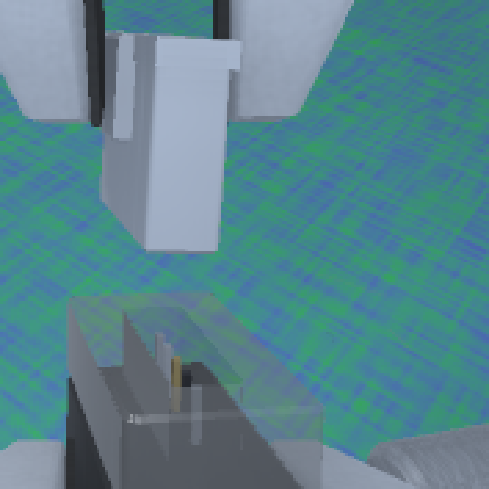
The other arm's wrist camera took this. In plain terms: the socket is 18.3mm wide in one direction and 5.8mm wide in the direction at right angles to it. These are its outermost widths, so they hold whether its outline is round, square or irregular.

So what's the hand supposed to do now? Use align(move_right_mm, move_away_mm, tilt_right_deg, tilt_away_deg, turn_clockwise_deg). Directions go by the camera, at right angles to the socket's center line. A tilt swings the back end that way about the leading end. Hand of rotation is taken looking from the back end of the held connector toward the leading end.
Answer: align(2.2, 4.8, -2, -1, 0)
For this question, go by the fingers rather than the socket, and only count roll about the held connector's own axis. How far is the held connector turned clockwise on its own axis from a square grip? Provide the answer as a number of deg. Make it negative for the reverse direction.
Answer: -15
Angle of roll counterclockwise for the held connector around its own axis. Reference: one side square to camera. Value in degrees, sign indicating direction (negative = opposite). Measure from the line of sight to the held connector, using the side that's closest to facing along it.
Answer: 14
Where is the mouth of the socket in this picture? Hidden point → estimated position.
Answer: x=176, y=341
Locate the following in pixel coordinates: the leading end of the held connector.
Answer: x=152, y=224
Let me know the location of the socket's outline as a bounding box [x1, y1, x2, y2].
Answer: [122, 305, 245, 387]
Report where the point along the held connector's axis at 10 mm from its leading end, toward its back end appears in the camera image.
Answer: x=160, y=101
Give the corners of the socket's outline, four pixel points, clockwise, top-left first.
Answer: x=122, y=308, x=180, y=305, x=245, y=383, x=172, y=387
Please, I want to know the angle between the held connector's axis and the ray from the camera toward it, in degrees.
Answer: 77
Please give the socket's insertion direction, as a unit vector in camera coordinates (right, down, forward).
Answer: [-0.01, 1.00, 0.08]
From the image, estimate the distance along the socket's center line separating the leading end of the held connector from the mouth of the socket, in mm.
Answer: 11
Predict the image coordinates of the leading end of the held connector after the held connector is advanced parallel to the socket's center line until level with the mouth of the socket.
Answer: x=149, y=361
